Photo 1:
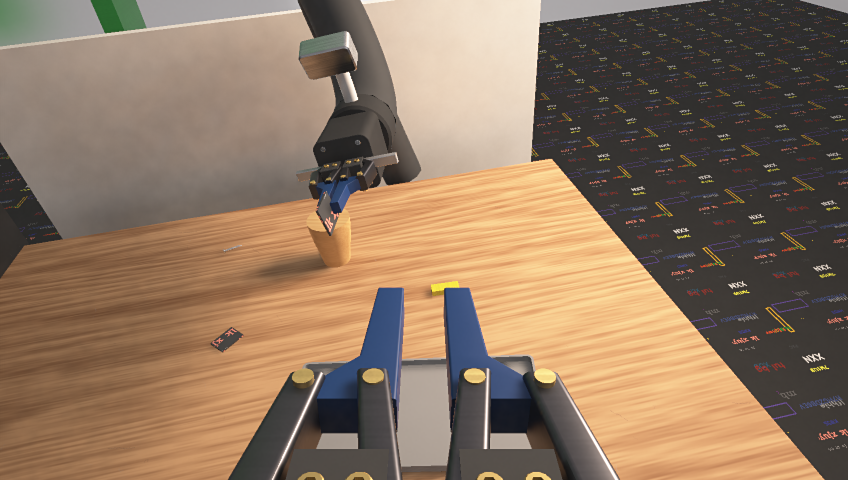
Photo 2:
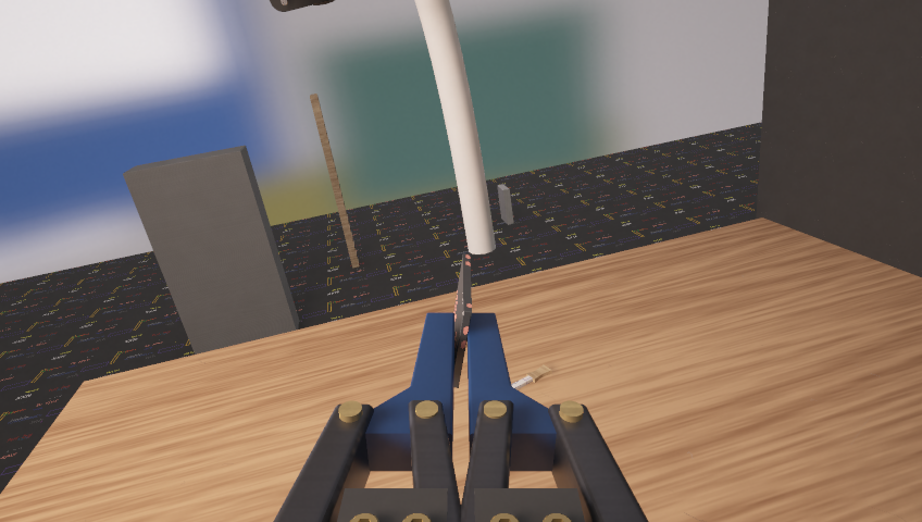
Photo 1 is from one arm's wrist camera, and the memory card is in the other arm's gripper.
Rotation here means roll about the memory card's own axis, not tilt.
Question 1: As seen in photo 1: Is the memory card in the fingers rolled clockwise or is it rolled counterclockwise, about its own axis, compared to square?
Counterclockwise
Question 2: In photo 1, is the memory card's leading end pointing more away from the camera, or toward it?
Toward
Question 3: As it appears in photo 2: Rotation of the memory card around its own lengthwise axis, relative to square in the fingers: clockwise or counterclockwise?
Clockwise
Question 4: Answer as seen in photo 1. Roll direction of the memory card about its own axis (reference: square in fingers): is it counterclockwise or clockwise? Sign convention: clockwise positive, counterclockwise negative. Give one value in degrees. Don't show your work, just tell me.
-8
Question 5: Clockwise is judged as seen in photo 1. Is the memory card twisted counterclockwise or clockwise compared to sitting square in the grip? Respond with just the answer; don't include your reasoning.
Counterclockwise
